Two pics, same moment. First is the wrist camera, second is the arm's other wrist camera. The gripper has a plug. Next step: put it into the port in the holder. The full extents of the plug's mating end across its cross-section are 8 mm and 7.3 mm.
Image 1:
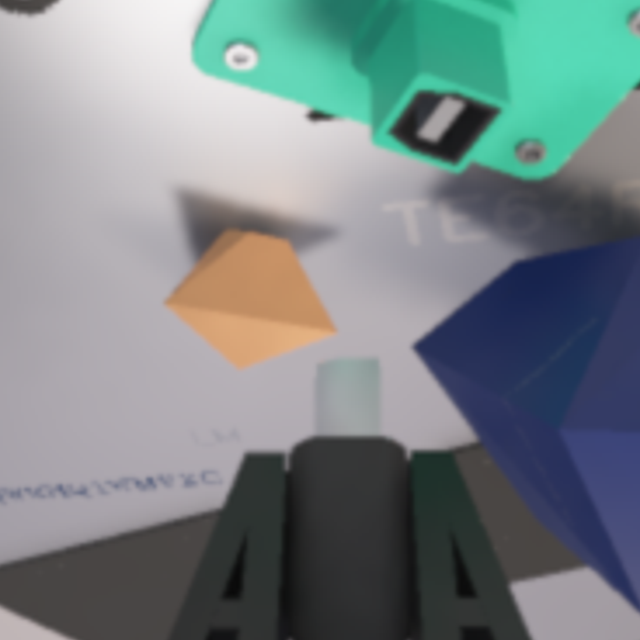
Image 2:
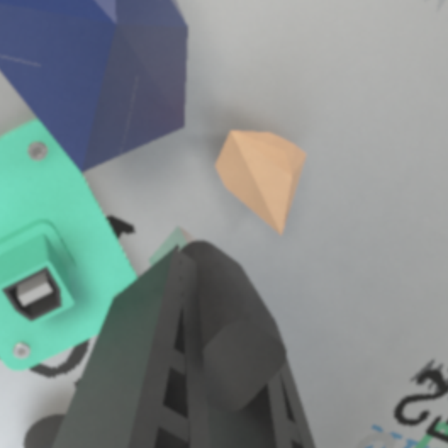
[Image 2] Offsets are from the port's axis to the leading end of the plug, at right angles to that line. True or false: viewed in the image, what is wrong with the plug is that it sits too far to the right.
True
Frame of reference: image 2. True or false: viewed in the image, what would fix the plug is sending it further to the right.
False
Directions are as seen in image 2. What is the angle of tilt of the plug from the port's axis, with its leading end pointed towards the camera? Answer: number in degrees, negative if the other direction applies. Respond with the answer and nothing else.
0
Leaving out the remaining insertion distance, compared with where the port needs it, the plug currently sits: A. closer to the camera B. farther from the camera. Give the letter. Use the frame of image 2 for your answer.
A
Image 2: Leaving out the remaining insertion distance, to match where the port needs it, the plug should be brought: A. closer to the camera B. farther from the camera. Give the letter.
B
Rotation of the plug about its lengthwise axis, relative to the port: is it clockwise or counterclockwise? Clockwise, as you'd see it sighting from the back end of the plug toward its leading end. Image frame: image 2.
counterclockwise
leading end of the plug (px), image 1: [347, 374]
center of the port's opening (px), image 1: [441, 125]
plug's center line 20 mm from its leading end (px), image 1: [348, 530]
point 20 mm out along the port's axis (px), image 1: [453, 274]
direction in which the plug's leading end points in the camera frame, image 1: [0.00, -0.88, 0.47]
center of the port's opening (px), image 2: [35, 296]
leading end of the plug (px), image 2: [178, 252]
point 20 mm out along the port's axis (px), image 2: [42, 351]
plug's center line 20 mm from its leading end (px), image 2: [206, 309]
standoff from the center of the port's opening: 14.4 mm
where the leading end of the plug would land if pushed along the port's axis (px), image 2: [162, 219]
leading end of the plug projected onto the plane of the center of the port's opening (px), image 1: [346, 277]
